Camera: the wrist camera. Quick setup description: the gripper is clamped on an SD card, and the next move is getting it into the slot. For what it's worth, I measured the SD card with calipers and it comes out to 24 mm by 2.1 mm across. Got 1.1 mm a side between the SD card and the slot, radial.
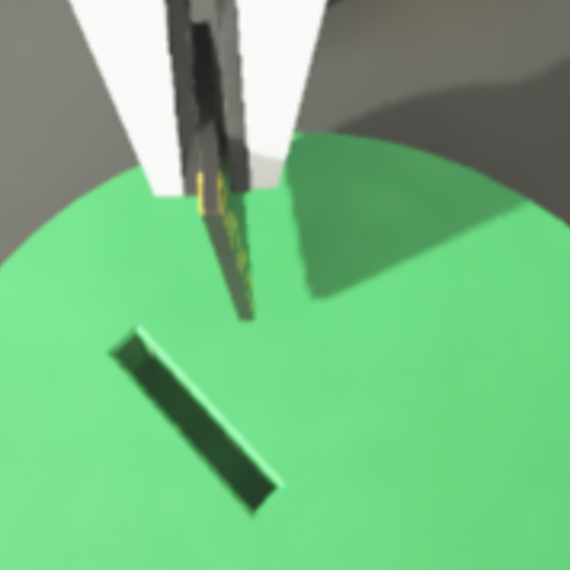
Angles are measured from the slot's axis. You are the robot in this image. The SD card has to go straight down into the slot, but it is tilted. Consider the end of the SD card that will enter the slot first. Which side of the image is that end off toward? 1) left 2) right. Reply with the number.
2

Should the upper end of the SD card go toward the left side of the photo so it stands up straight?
No

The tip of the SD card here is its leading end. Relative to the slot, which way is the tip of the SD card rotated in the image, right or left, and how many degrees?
Right, 2 degrees

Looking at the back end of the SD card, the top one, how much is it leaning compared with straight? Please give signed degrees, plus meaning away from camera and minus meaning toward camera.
+2°

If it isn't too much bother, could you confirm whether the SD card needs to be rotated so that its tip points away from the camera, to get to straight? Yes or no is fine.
Yes

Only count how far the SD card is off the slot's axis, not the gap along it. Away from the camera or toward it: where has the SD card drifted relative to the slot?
Away from it

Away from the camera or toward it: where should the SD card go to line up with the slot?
Toward it

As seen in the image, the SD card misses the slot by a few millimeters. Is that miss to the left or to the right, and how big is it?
To the right, 12.9 mm

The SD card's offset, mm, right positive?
12.9 mm

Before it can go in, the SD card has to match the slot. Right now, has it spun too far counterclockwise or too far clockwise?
clockwise

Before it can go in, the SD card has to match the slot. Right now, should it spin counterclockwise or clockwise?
counterclockwise
